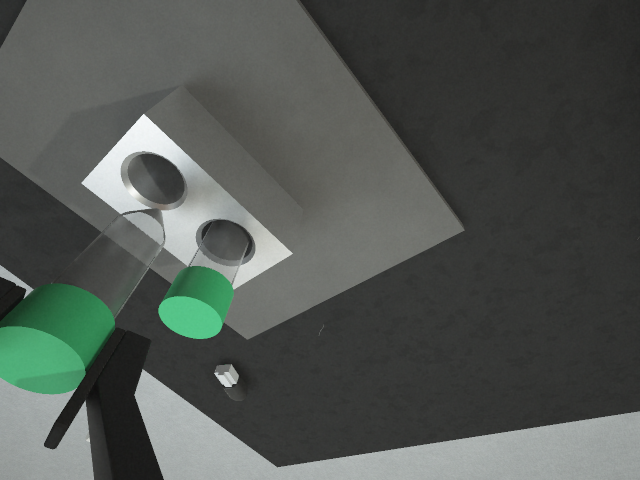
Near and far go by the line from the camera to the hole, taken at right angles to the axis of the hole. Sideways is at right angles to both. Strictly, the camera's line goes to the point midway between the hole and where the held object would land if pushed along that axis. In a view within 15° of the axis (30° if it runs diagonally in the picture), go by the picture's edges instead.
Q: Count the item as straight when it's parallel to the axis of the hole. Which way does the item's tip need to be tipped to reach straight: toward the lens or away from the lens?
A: Toward the lens, by 9°.
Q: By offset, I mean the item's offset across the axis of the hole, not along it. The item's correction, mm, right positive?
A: -7.5 mm
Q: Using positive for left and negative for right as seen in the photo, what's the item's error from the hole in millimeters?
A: -7.5 mm
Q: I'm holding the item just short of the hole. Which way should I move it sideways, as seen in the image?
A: Left.
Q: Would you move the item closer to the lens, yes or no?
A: Yes
